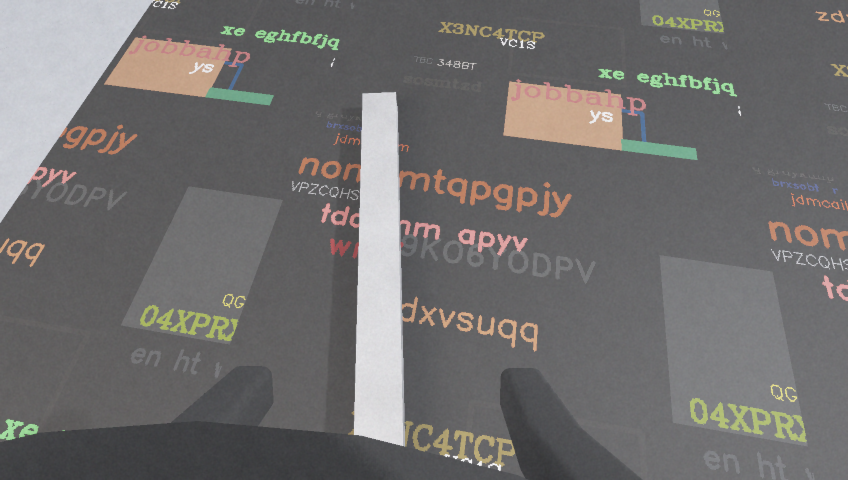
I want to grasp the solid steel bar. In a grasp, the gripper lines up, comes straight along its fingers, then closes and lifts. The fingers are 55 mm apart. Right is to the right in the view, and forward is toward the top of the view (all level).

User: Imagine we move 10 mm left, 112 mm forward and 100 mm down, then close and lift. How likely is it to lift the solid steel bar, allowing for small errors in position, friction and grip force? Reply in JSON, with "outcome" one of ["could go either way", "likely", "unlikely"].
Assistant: {"outcome": "could go either way"}

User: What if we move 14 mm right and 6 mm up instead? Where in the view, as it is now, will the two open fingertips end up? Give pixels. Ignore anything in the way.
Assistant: (324, 384) and (565, 386)

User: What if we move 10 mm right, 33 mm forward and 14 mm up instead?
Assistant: (315, 239) and (537, 240)

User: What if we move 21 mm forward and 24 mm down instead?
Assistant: (308, 327) and (483, 328)

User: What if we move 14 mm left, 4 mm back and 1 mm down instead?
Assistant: (214, 408) and (443, 410)

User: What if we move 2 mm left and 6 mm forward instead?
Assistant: (267, 361) and (489, 362)

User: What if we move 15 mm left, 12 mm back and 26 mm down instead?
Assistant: (245, 443) and (437, 444)

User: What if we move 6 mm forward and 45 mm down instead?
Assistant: (318, 386) and (479, 387)
